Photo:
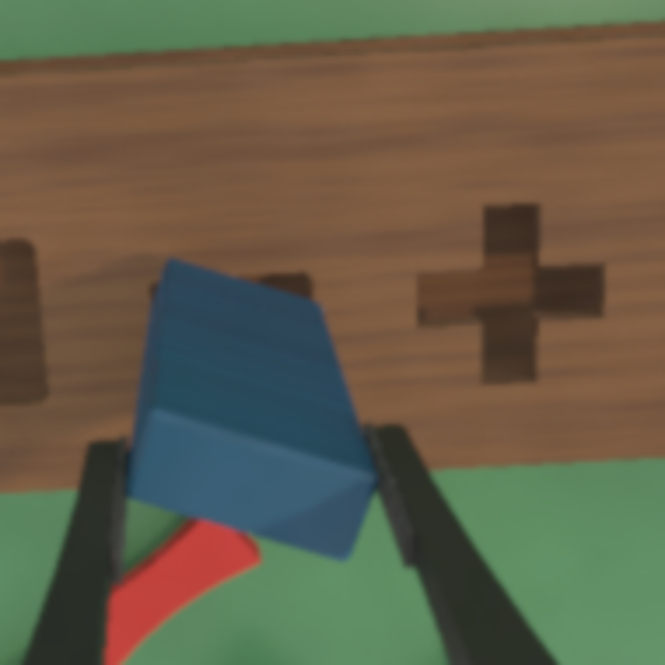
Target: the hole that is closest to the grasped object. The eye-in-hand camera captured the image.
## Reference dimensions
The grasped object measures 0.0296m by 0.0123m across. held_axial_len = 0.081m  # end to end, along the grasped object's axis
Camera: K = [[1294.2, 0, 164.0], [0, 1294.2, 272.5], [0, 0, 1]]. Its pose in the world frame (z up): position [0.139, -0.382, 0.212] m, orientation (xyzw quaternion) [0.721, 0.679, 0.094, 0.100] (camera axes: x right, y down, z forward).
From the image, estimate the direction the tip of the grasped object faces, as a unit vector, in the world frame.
[0.03, 0.03, -1.00]
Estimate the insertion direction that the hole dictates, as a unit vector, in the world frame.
[0.00, 0.00, -1.00]
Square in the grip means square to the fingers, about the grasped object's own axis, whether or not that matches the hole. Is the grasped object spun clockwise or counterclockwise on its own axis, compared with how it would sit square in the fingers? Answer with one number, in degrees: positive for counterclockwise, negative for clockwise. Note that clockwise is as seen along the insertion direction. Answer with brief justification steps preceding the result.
Across its tip, its midline runs from [162, 287] to [306, 331]
Square in the fingers, that would run from [159, 313] to [310, 305]
So it's rolled about 21° clockwise
=> -21
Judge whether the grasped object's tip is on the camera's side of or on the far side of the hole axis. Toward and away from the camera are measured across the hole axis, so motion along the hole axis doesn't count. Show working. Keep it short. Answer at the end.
Tip at [234, 309], hole at [231, 311]
Gap along the axis ≈ 12.3 mm
Pushed straight in, it lands at [231, 290]
Its miss has a component of 20.7 px towards the camera
Scale that way ≈ 4.96 px/mm
Offset = 20.7 / 4.96 = 4.2 mm
=> camera's side
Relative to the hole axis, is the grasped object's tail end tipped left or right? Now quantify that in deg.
left, 1°
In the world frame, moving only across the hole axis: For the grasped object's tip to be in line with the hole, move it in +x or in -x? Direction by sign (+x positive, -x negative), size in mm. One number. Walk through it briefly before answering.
Move right ≈ -0.6 mm, along [-0.11, 0.99, 0.00]
Move away from the camera ≈ 4.2 mm, along [0.99, 0.11, 0.00]
x: -0.6 × -0.11 + 4.2 × 0.99 = 4.2 mm
=> 4.2
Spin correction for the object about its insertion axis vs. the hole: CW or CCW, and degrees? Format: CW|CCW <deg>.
CCW 21
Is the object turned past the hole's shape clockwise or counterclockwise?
clockwise
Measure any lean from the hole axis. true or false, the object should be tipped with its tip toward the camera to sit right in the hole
true
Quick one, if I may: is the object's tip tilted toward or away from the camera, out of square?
Away
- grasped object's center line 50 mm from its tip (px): [243, 403]
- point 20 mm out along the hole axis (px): [237, 345]
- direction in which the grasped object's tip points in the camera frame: [0.03, -0.25, 0.97]
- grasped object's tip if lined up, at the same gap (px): [235, 331]
